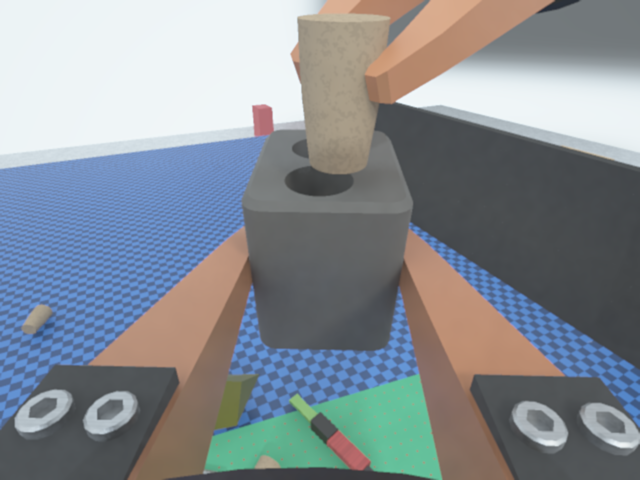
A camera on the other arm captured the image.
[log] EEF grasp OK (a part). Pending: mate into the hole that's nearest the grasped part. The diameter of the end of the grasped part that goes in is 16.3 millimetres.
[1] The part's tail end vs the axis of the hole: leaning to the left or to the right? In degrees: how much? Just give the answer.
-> 0 degrees
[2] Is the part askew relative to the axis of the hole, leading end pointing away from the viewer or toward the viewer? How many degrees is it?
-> 0 degrees
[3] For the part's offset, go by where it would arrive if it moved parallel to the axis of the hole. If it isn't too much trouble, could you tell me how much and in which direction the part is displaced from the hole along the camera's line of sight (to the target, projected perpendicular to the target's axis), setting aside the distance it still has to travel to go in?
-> 1.3 mm toward the camera
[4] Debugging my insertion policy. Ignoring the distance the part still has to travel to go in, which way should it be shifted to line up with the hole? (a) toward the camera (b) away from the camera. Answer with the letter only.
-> b
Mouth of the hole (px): (319, 179)
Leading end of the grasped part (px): (338, 161)
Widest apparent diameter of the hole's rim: 69 px
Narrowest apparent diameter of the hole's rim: 31 px
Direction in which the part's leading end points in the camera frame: [0.00, 0.81, 0.58]
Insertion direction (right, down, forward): [0.00, 0.81, 0.58]
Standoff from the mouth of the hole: 5.3 mm
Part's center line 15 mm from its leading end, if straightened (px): (340, 93)
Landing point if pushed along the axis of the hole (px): (337, 182)
